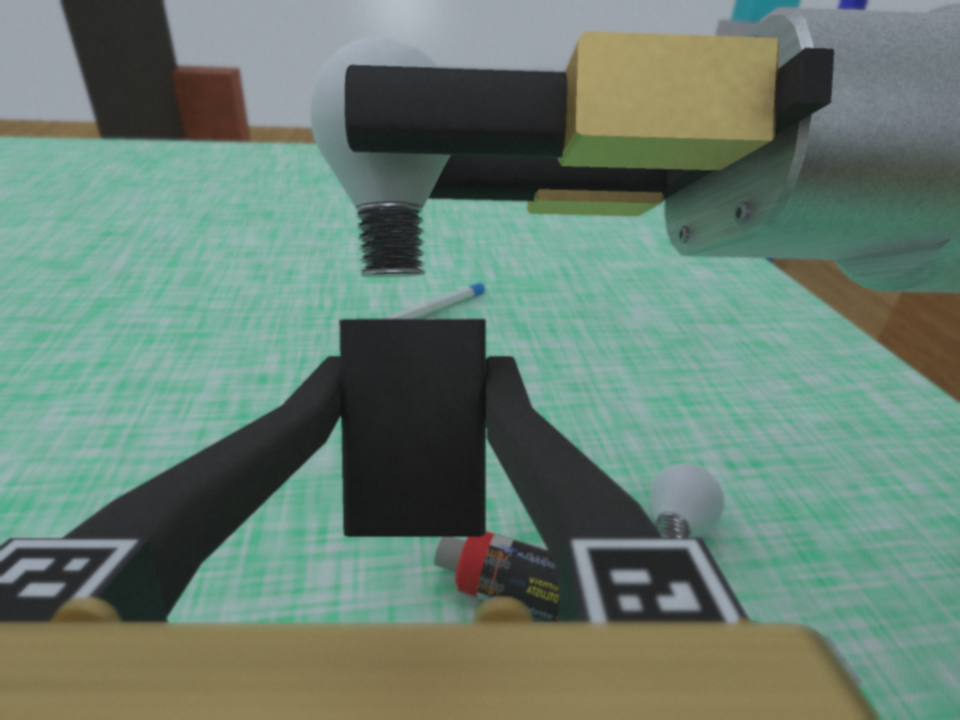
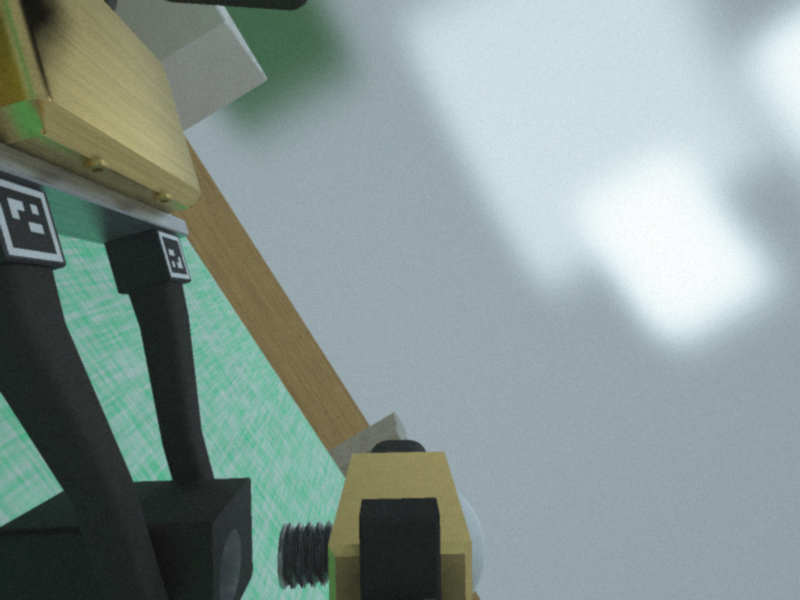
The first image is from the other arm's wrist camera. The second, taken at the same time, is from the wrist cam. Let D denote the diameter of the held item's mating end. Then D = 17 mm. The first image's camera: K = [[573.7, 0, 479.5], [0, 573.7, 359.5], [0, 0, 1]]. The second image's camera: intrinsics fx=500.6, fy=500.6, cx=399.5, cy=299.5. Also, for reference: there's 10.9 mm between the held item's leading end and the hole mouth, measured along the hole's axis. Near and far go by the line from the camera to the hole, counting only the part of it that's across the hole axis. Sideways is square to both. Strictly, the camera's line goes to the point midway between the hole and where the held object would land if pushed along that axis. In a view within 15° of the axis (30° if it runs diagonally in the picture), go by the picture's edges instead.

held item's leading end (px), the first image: [393, 275]
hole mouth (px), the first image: [433, 318]
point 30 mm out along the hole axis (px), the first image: [433, 196]
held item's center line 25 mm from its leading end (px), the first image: [388, 174]
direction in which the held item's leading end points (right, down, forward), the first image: [0.04, 0.99, 0.09]
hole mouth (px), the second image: [230, 567]
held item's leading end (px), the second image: [282, 555]
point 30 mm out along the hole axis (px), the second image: [349, 563]
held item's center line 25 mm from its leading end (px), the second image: [373, 549]
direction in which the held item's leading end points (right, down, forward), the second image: [-1.00, 0.04, -0.06]
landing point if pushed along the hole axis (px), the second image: [242, 557]
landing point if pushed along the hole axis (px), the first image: [393, 318]

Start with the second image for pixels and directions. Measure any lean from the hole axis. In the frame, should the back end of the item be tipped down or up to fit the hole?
down

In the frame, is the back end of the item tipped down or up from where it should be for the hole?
up

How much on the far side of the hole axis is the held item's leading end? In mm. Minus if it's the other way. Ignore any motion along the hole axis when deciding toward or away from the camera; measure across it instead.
+10.5

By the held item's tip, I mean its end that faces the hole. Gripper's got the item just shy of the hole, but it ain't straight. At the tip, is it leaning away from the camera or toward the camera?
Toward

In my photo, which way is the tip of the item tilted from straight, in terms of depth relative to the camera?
Toward the camera
